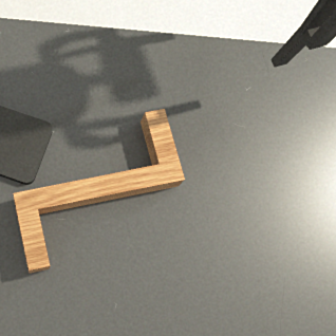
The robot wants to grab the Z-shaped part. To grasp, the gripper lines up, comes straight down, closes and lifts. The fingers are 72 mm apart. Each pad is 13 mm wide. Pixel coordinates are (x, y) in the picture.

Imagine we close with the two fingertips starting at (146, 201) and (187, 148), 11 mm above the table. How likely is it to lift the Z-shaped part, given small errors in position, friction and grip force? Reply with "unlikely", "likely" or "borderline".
unlikely
